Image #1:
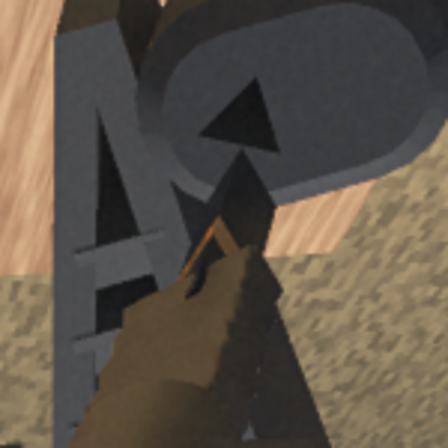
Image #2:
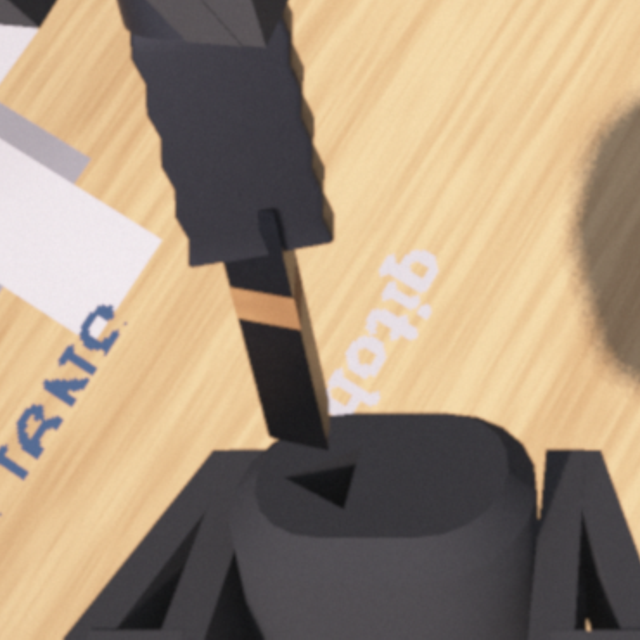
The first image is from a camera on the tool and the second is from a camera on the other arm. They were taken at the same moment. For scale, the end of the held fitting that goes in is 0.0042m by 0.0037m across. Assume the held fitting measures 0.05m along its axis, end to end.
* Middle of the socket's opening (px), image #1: (244, 121)
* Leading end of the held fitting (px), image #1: (241, 185)
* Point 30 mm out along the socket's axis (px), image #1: (193, 353)
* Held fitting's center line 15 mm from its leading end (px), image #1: (202, 304)
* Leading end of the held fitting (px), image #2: (309, 430)
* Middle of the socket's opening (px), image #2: (329, 477)
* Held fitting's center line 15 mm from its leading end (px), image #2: (262, 234)
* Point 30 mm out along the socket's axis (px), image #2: (266, 76)
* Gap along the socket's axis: 5.8 mm
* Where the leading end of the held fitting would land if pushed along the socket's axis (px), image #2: (320, 498)
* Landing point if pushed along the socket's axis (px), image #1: (249, 147)
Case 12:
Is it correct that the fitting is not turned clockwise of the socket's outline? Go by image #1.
Yes
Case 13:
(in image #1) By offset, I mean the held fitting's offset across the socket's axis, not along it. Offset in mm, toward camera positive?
-1.6 mm
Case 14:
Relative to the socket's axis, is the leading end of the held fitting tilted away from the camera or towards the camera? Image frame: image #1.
Towards
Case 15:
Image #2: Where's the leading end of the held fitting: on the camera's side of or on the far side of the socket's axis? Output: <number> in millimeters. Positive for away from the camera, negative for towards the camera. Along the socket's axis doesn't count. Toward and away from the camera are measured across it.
-1.5
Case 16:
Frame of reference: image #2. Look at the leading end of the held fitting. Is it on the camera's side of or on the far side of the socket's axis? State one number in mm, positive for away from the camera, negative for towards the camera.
-1.5
